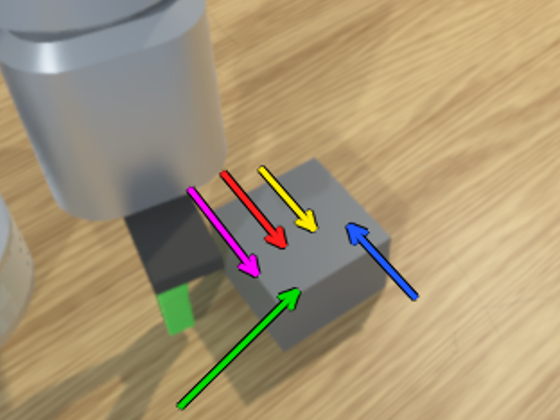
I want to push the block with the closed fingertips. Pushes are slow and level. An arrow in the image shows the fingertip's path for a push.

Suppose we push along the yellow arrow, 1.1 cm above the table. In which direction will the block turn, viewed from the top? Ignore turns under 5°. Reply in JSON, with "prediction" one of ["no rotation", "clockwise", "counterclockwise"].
{"prediction": "clockwise"}
